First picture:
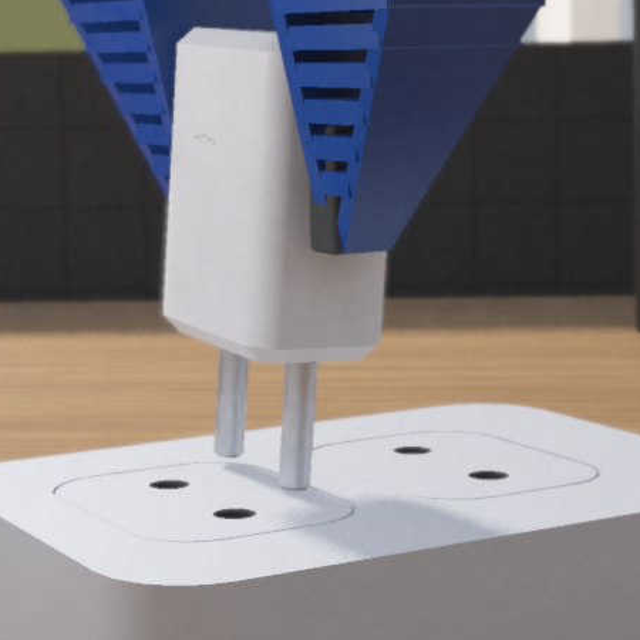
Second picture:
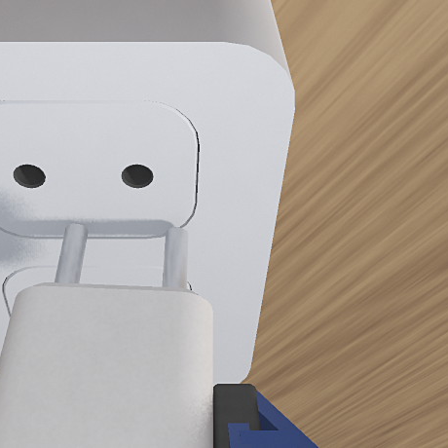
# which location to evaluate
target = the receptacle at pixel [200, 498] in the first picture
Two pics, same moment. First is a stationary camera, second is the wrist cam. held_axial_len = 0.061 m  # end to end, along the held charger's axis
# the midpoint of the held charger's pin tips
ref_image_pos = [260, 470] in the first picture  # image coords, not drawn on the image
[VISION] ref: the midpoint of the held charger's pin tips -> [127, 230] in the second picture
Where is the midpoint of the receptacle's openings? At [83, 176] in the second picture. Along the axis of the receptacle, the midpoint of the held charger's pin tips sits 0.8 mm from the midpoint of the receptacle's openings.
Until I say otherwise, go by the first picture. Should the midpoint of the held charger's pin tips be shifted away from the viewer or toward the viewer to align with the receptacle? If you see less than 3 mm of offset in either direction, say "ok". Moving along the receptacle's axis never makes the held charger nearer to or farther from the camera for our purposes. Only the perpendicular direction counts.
toward

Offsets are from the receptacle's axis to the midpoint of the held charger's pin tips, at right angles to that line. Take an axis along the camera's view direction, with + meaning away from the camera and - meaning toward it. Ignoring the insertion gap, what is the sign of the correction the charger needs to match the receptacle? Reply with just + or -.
-

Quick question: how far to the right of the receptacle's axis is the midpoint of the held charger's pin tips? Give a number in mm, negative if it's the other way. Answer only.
8

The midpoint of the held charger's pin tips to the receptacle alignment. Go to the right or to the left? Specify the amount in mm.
8 mm left

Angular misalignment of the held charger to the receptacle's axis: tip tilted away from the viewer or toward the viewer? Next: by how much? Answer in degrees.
1° away
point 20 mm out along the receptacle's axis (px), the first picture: [197, 351]
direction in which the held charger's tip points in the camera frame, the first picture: [-0.05, 0.99, 0.11]
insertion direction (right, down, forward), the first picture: [0.02, 1.00, 0.09]
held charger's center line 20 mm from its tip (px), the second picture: [115, 322]
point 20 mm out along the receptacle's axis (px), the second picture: [70, 264]
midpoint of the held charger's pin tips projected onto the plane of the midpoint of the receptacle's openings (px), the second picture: [127, 227]
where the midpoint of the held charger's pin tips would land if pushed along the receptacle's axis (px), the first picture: [260, 476]

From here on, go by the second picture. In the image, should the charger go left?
Yes

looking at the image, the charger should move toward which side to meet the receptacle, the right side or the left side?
the left side
